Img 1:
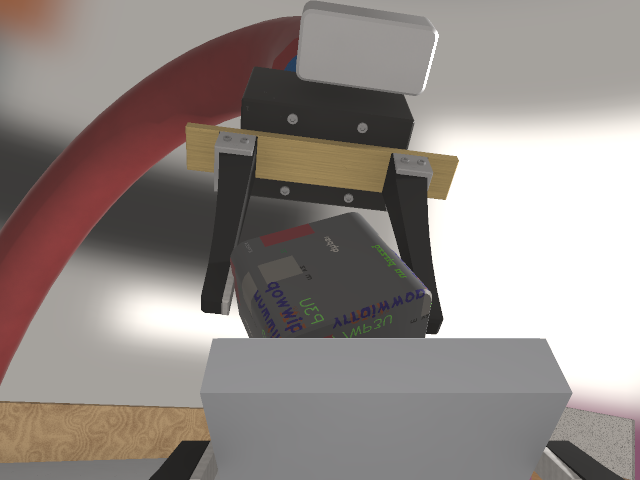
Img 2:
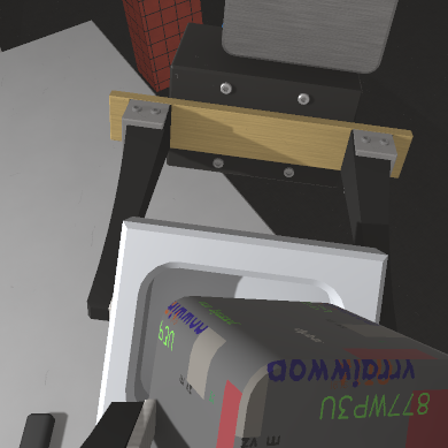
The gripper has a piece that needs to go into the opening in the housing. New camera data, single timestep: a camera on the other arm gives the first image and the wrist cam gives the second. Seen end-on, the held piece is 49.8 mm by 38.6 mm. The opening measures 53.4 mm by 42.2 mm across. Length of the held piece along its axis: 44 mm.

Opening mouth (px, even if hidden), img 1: (375, 416)
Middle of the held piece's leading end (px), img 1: (357, 357)
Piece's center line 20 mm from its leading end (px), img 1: (329, 312)
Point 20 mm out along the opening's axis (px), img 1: (369, 357)
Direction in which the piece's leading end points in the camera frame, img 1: [0.41, 0.56, -0.72]
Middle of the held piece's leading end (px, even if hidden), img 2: (250, 379)
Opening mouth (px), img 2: (235, 354)
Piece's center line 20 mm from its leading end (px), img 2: (292, 414)
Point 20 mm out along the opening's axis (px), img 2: (235, 382)
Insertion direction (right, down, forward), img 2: [-0.02, 0.00, 1.00]
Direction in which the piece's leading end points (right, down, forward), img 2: [-0.43, -0.03, 0.90]
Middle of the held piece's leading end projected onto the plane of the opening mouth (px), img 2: (249, 352)
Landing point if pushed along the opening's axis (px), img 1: (362, 414)
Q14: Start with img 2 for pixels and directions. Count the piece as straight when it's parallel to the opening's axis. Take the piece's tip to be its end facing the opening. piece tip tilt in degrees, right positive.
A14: -24.0
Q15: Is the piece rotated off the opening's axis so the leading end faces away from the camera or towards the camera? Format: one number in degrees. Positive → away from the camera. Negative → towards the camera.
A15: -2.6
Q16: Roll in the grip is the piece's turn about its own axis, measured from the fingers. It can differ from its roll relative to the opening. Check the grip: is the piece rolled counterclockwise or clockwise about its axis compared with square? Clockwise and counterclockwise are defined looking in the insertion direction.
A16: Clockwise
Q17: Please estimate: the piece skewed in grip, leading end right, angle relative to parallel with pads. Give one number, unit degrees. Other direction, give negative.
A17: -24.1
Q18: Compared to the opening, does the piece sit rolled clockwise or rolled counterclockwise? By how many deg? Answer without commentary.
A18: 1.2° clockwise
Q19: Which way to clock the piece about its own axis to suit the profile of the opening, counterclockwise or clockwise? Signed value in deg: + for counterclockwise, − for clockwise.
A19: 1.2
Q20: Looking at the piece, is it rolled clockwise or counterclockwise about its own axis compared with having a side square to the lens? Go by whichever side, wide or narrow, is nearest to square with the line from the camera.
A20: Counterclockwise
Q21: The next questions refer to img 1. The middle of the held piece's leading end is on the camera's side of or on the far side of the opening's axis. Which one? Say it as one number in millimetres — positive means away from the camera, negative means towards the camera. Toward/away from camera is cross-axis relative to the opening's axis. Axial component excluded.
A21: -1
